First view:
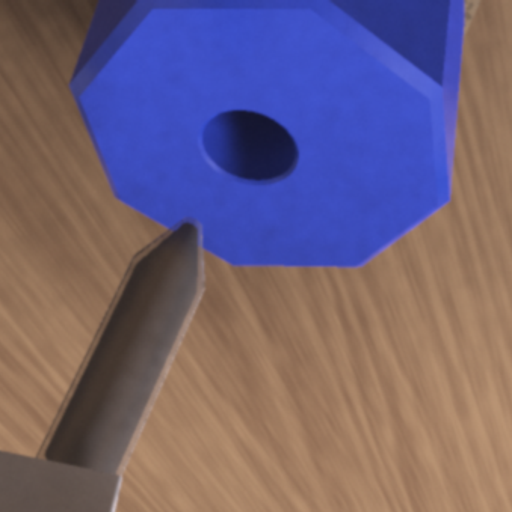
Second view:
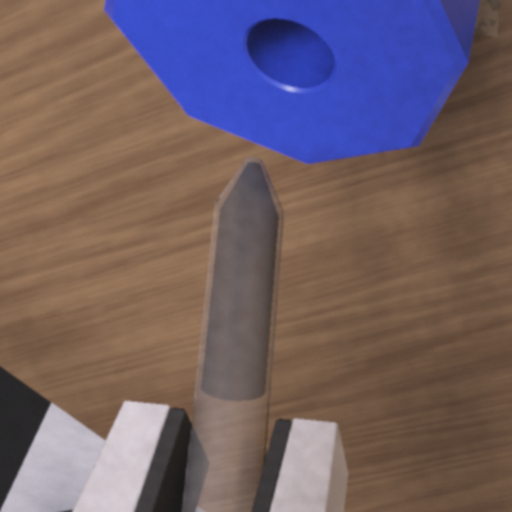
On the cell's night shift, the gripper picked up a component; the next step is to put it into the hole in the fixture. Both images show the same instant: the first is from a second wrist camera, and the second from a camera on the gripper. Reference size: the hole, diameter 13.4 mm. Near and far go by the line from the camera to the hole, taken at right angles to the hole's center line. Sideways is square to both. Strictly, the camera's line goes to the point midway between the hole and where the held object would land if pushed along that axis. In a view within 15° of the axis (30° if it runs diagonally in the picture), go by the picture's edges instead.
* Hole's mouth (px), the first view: (248,148)
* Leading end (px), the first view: (192,223)
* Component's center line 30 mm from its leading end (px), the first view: (104,413)
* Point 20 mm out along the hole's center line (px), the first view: (225,253)
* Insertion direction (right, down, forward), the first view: [0.05, -0.84, 0.54]
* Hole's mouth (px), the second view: (289,56)
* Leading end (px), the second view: (254,161)
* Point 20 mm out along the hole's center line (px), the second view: (259,147)
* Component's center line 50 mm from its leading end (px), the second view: (225,478)
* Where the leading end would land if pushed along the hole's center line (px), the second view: (281,80)
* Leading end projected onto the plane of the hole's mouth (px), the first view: (215,128)
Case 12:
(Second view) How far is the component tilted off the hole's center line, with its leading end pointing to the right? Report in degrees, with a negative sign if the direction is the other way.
-10
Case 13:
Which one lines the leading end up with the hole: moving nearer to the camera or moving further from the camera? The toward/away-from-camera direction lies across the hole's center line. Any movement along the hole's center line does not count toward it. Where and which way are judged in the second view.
Nearer
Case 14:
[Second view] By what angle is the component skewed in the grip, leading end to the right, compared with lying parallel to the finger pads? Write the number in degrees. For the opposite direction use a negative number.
-7
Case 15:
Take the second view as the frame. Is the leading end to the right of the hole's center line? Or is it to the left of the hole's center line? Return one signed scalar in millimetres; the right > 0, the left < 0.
0.0
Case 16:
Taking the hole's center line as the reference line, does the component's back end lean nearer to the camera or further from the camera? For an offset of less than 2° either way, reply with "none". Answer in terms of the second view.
Further
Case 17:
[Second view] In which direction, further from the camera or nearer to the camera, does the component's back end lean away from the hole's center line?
Further
